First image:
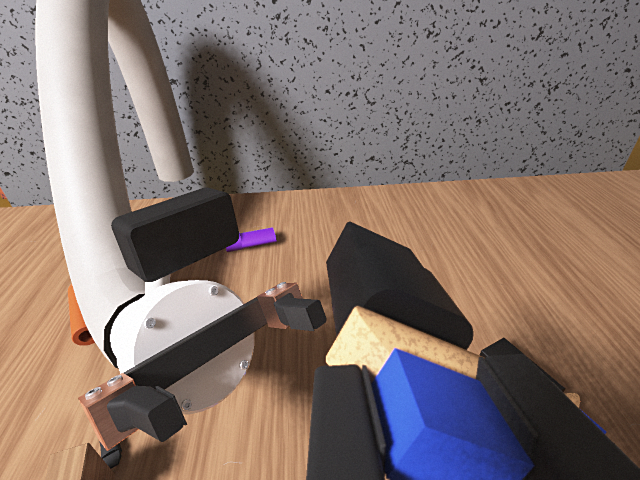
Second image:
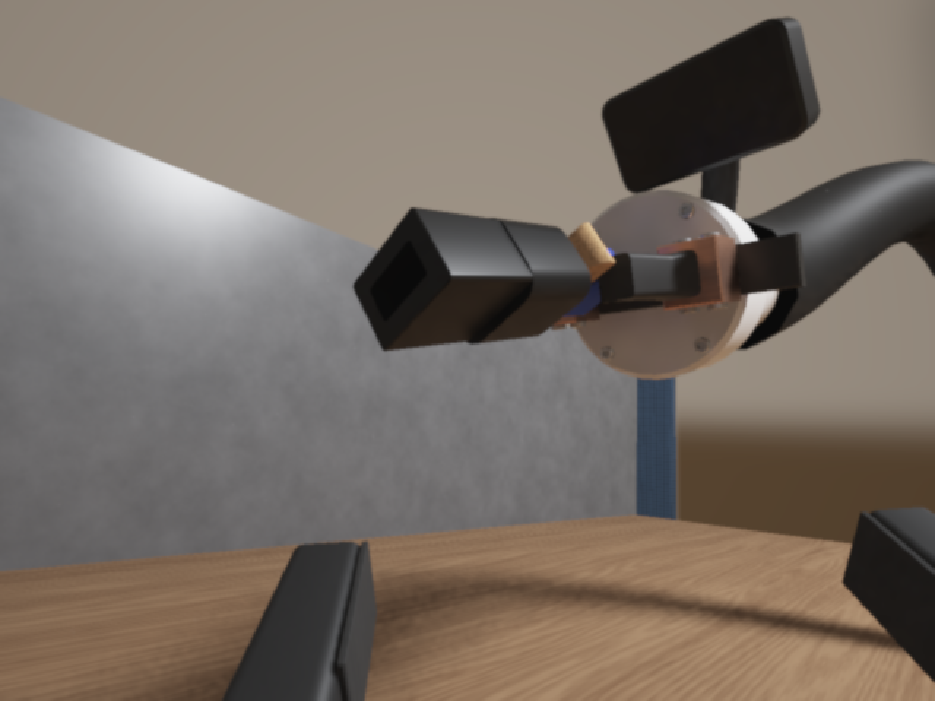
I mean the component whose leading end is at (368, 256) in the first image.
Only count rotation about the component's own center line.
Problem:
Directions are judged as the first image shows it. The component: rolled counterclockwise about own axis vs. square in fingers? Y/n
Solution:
No

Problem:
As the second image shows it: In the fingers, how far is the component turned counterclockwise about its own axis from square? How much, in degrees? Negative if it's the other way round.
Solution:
+28

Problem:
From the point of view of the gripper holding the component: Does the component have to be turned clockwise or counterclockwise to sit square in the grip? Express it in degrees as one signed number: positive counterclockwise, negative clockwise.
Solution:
+28

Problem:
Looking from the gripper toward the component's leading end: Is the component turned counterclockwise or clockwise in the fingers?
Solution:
Clockwise
